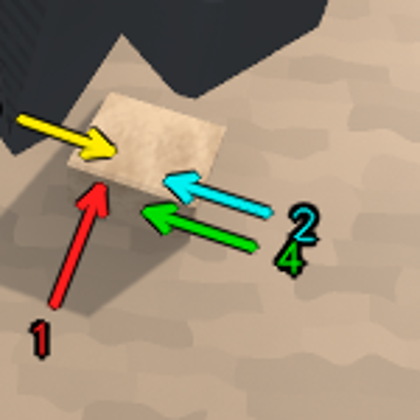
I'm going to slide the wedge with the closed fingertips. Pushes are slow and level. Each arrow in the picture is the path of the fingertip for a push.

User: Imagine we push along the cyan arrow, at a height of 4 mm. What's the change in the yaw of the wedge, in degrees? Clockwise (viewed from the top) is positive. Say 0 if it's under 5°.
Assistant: 0
